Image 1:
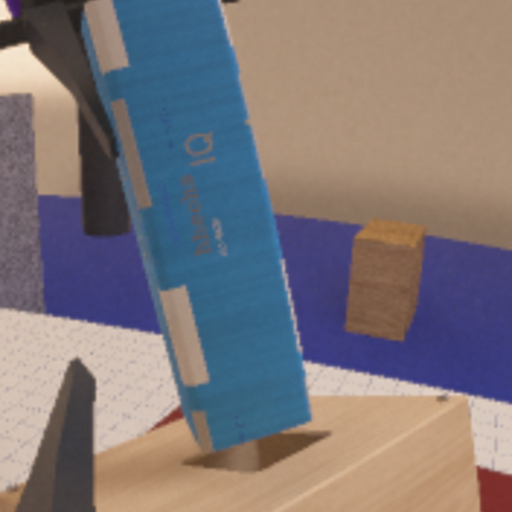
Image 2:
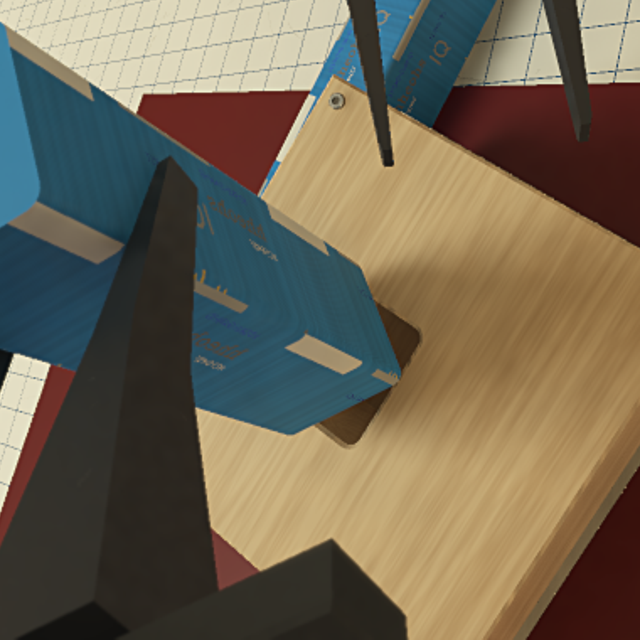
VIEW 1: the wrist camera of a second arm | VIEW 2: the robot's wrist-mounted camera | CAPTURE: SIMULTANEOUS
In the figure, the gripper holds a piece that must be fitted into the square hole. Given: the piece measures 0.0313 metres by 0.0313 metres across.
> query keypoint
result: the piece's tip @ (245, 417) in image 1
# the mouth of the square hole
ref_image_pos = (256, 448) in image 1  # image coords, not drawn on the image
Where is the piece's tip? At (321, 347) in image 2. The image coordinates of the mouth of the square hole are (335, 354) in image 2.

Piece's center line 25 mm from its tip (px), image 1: (226, 333)
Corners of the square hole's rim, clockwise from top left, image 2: (319, 263), (423, 334), (351, 449), (253, 373)
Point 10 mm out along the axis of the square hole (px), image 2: (317, 352)
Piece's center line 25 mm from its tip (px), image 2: (267, 321)
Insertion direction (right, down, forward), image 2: [0.41, 0.14, 0.90]
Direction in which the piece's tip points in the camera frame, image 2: [0.45, 0.31, 0.84]
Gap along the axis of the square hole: 0.0096 m
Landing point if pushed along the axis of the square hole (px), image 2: (338, 349)
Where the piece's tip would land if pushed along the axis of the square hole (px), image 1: (252, 449)

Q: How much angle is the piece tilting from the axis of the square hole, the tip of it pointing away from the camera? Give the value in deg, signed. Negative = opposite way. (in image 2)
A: -4

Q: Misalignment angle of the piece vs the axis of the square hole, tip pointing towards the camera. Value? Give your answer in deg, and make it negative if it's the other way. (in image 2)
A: +4

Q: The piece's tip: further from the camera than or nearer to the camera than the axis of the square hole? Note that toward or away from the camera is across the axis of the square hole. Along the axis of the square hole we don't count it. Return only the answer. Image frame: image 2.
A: Nearer

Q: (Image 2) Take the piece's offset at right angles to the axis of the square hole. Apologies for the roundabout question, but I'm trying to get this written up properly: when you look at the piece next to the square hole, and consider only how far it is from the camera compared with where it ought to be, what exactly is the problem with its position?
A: It's too close to the camera

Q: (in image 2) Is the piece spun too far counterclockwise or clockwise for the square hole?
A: Clockwise

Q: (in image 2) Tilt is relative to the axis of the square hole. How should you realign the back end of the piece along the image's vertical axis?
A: Tilt it down

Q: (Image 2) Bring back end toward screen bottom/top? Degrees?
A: Toward screen bottom, 10°

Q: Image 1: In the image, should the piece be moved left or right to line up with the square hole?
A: Right

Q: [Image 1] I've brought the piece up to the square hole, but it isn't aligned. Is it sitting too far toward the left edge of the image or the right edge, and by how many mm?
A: The left edge, 1.1 mm
